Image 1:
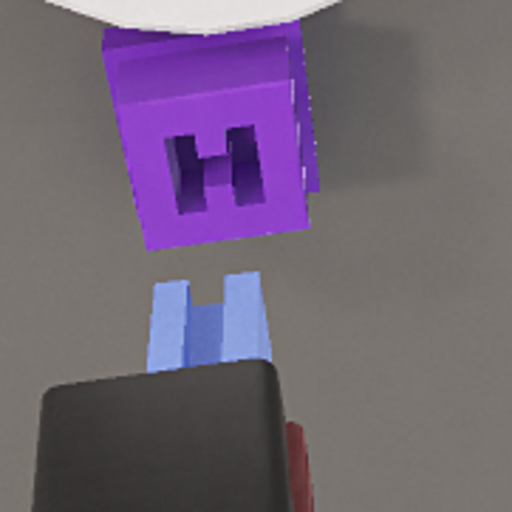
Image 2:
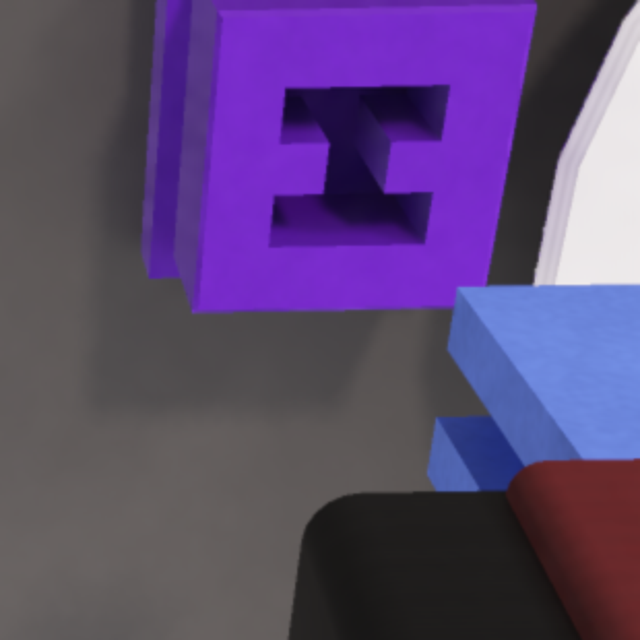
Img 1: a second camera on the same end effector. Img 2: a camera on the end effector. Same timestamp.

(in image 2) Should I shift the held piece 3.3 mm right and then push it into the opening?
No. That move goes the wrong way. Tilt the held piece's tail end 2° down in the image, pivoting on its tip. Move the held piece 3.3 mm left. Then push it straight in.
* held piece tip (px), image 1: (214, 315)
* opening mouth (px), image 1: (215, 170)
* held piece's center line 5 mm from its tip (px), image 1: (213, 342)
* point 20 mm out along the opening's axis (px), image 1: (216, 255)
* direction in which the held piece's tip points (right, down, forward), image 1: [0.05, -0.68, 0.73]
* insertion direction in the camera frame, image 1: [0.02, -0.68, 0.73]
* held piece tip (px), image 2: (537, 376)
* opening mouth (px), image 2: (356, 168)
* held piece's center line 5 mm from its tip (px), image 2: (563, 411)
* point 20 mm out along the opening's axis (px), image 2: (417, 268)
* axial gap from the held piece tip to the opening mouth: 36.9 mm
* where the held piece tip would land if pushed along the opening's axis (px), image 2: (399, 168)
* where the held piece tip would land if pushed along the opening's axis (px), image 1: (212, 149)
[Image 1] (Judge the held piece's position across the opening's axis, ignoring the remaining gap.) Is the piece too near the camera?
Yes
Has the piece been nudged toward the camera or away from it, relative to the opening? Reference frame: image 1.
Toward it
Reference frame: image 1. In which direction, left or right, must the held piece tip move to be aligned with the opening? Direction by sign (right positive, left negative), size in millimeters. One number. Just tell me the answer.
0.4
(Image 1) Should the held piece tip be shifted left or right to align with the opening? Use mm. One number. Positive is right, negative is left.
0.4
